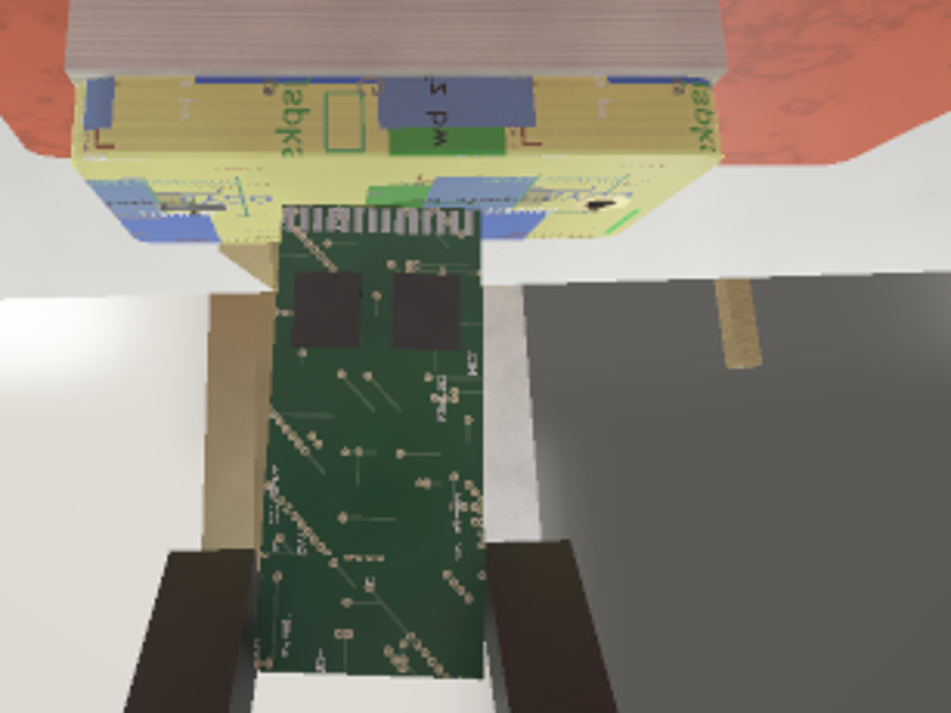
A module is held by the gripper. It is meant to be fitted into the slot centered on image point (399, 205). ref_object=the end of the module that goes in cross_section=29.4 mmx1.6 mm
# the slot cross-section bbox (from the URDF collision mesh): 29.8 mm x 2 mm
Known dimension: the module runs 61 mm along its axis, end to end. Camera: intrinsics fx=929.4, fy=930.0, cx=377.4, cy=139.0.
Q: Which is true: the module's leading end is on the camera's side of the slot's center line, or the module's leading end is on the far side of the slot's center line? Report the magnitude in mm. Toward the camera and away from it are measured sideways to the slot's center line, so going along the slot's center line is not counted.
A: Unclear from this view: somewhere between 46.0 mm to the camera's side and 35.0 mm to the camera's side. I'd look again from closer, or from another side.

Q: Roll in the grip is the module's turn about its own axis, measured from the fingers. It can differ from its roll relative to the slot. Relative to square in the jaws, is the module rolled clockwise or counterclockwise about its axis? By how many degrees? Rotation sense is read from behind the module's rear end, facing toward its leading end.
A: 0.0°

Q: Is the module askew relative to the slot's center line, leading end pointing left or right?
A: right

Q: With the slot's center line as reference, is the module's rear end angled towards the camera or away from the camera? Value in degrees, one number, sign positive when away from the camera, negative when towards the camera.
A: 0.3

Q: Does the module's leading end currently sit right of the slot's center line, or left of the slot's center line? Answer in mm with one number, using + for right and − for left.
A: -3.0

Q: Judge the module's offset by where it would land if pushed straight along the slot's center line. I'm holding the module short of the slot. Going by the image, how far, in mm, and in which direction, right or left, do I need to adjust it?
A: 3.0 mm, right

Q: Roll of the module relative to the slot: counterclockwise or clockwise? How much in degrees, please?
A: 4.6° counterclockwise
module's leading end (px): (381, 207)
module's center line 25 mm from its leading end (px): (377, 381)
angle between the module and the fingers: 54.0°
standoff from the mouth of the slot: 9.7 mm
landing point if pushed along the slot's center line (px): (380, 145)
